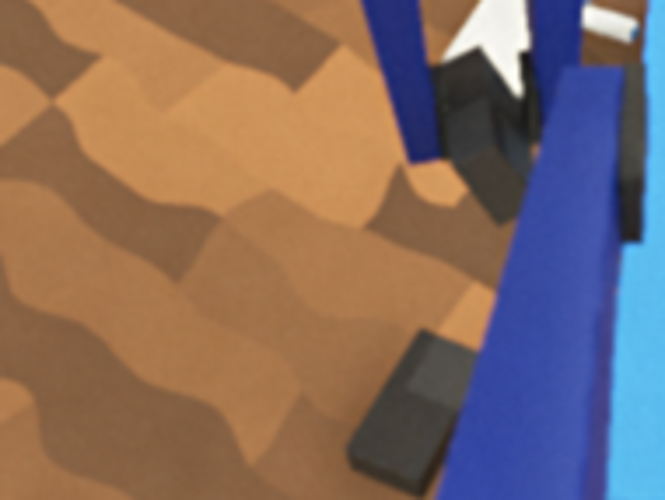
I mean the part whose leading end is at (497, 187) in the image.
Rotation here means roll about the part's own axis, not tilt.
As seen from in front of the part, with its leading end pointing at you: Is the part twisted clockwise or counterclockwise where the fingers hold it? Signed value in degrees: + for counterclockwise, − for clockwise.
24
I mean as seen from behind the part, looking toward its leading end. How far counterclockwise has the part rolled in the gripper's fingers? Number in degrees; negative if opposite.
-24
